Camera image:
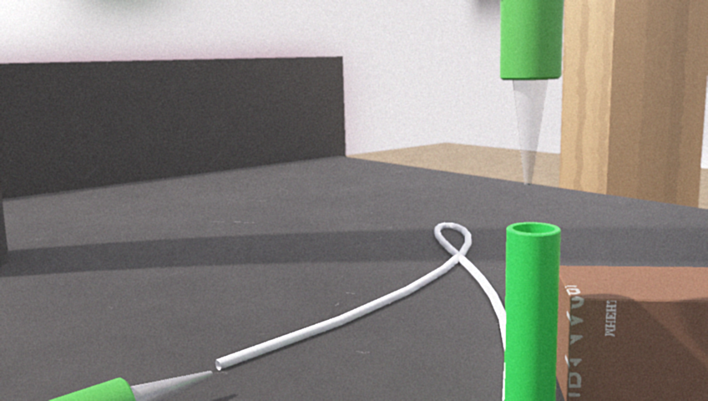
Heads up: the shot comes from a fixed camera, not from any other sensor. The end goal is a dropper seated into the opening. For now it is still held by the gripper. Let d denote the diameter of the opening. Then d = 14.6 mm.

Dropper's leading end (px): (528, 184)
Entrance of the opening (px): (533, 228)
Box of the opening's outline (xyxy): [512, 223, 555, 233]
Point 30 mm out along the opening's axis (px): (535, 143)
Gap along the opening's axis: 16.4 mm
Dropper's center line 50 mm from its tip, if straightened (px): (531, 34)
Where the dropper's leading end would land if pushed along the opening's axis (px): (527, 230)
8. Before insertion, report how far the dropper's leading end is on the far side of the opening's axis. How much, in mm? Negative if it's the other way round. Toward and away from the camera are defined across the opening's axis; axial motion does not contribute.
-3.9
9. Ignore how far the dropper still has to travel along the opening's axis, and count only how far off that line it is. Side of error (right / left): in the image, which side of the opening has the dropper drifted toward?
Left
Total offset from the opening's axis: 4.5 mm
